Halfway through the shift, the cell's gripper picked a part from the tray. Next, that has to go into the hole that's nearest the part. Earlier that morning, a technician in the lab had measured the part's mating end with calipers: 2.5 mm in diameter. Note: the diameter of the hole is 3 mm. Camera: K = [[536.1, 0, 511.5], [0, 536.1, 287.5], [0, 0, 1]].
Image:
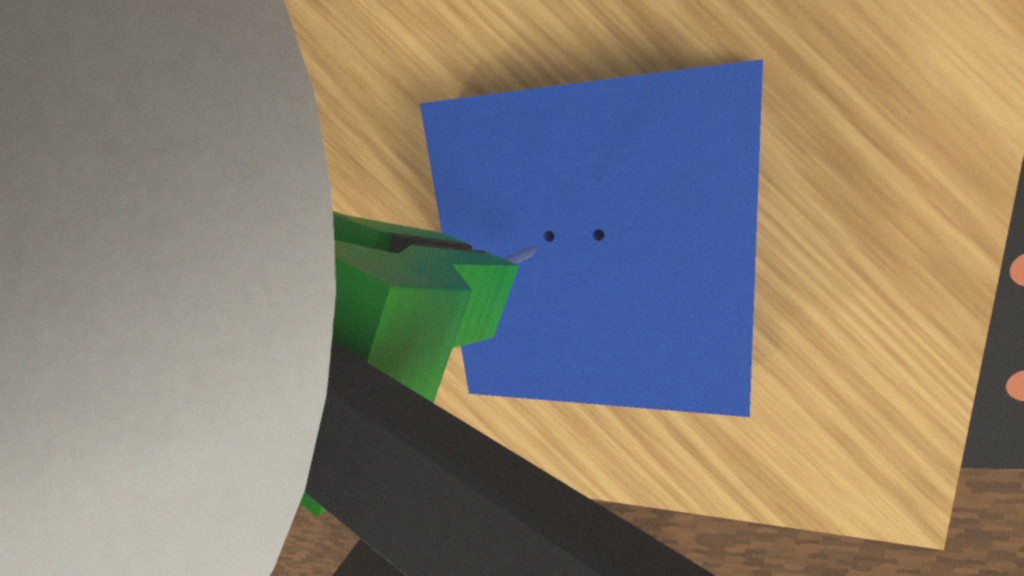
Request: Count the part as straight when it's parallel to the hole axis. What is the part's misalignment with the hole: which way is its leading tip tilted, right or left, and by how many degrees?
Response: Right, 14 degrees
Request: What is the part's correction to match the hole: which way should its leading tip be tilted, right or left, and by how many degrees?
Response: Left, 14 degrees
